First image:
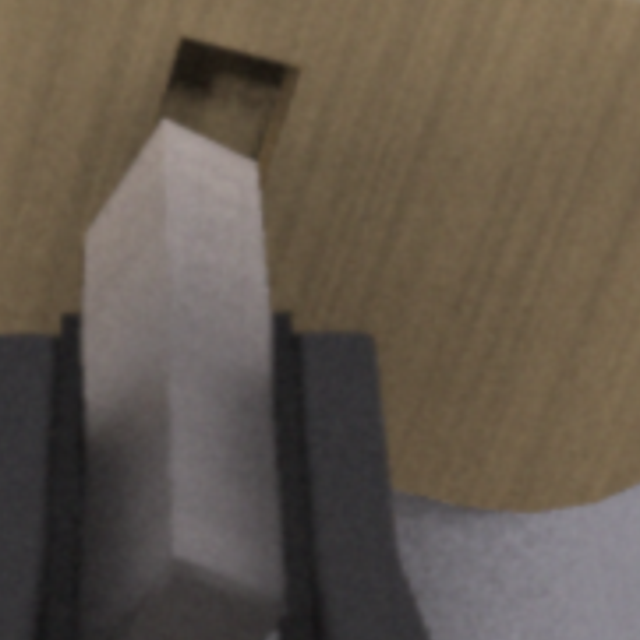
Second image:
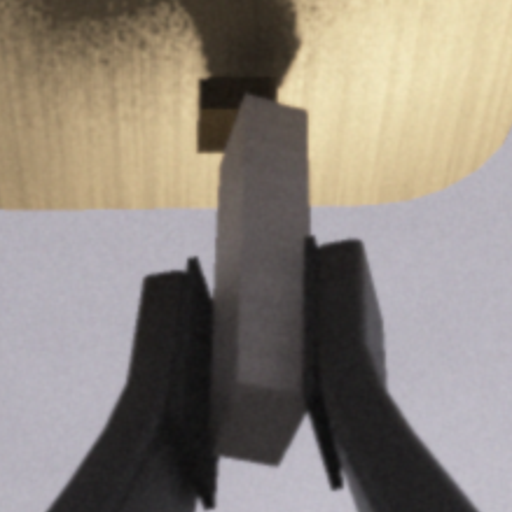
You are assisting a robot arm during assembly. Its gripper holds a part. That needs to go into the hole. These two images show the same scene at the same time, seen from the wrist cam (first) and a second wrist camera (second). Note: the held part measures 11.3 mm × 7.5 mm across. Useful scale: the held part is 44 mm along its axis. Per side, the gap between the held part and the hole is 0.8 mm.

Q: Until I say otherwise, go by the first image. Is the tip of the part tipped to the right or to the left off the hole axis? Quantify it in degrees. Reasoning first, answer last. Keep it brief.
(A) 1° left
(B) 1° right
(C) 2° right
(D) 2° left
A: Tip at (170, 195)
30 mm back along its center line: (177, 479)
If it were straight, that would be at (160, 415)
The difference has a component of 17.3 px to the right
At about 17.09 px/mm, that's 17.3 / 17.09 = 1.0 mm
Its back end leans asin(1.0 / 30) = 2° that way, so its tip points to the left
Answer: D
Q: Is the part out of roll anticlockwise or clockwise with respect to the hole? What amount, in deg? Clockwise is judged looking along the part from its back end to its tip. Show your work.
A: Across its tip, its midline runs from (130, 176) to (209, 213)
Matched to the hole, that would run from (125, 185) to (213, 204)
So it's rolled about 14° clockwise
Answer: Clockwise, 14°
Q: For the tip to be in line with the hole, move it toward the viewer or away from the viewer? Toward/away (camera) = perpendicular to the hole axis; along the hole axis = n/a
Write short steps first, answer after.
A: The first image: tip at (170, 195), hole at (217, 133)
The second image: tip at (262, 135), hole at (237, 116)
Let g be the gap along the axis, d the offset away from the first image's camera, and s the offset to the right in the first image
s ≈ -3.3 mm
In the first image it looks 4.4 mm out along the axis: 0.4 g + 0.92 d + 0.02 s = 4.4
In the second image it looks 2.4 mm out along the axis: 0.73 g - 0.67 d + 0.13 s = 2.4
Solving: g = 6.0 mm, d = 2.3 mm
Answer: Toward
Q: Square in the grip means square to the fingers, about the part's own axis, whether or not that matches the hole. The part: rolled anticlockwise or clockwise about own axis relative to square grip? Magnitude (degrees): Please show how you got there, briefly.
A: Across its tip, its midline runs from (130, 176) to (209, 213)
Square in the fingers, that would run from (124, 195) to (215, 194)
So it's rolled about 31° clockwise
Answer: Clockwise, 31°
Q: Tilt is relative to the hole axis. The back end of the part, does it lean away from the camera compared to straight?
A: Yes
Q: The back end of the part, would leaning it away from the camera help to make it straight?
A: No
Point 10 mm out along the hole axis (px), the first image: (217, 191)
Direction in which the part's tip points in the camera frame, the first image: [0.00, -0.55, 0.84]
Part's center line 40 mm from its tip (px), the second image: (259, 398)
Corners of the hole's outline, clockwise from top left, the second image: (199, 79), (276, 78), (271, 151), (199, 152)
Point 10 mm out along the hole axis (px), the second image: (241, 178)
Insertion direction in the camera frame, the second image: [-0.08, -0.79, 0.60]
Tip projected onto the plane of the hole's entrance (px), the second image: (259, 98)
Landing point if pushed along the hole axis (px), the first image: (171, 160)
